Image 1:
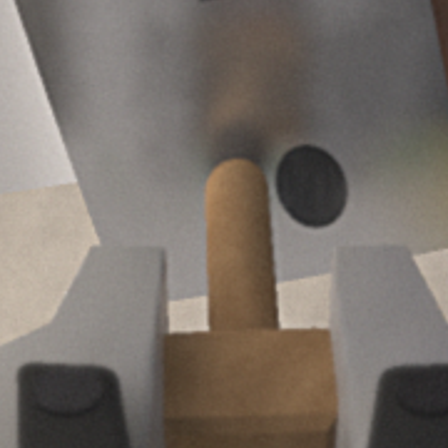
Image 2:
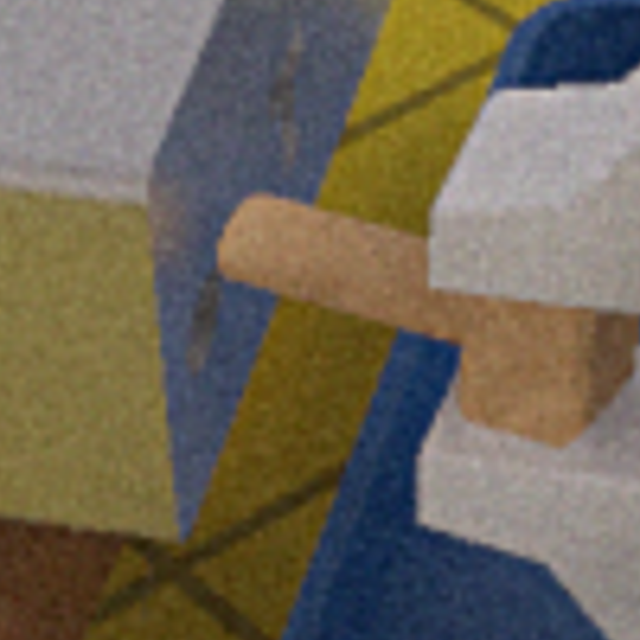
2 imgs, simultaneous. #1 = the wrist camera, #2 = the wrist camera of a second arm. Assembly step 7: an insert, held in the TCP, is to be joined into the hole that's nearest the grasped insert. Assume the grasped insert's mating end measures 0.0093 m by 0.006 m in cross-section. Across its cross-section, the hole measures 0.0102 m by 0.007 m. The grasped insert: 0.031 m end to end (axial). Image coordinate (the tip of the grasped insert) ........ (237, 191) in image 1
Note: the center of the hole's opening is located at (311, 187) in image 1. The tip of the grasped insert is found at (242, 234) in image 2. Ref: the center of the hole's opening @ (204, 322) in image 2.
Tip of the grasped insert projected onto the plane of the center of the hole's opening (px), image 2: (208, 230)

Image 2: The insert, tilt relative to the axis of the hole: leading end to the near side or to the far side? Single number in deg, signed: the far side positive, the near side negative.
+9.6

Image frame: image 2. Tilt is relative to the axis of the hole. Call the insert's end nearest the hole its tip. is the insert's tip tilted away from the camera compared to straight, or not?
yes

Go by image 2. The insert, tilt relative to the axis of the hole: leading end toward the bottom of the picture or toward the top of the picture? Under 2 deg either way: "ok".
Up
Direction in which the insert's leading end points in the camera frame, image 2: [-0.92, -0.29, 0.26]
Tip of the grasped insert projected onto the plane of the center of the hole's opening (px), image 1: (237, 176)
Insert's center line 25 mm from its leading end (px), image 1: (248, 407)

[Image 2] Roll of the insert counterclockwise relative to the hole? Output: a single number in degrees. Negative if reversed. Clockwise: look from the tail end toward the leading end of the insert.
-13.5

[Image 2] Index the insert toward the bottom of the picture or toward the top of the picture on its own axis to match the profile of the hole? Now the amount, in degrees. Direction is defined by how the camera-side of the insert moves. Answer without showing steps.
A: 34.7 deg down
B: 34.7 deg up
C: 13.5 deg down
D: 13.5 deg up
C
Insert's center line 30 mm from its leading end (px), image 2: (602, 336)

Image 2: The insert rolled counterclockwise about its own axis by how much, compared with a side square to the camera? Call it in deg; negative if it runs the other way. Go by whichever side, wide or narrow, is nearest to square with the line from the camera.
+28.5

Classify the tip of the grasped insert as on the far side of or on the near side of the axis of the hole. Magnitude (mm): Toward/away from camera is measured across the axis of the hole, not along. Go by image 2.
Near side, 2.0 mm

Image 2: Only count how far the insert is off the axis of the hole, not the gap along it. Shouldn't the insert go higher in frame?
No

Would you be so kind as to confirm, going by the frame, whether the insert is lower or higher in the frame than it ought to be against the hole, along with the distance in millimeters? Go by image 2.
Higher, 7.1 mm
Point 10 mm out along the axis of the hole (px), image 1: (316, 247)
